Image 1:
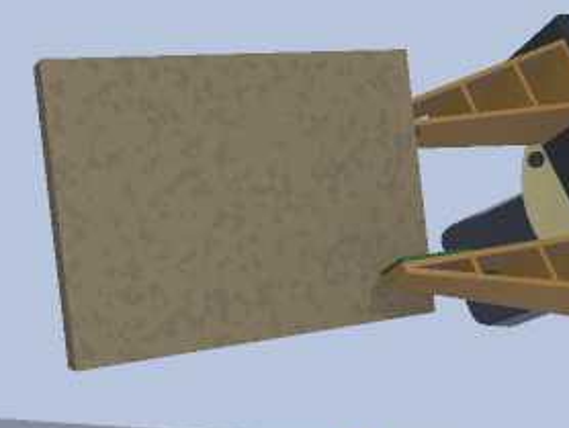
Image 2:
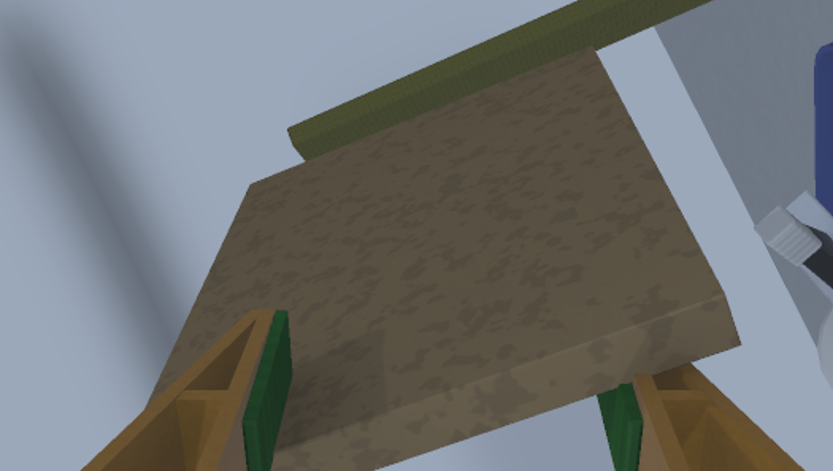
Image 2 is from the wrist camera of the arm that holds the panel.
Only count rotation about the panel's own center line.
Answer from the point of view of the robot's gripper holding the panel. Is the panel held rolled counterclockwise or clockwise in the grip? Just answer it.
counterclockwise
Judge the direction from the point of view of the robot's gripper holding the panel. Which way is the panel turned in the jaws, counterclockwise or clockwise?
counterclockwise
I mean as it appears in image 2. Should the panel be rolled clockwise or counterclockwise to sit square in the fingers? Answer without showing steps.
clockwise
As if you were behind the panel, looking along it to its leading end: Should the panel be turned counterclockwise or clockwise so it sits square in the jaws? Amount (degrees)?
23° clockwise
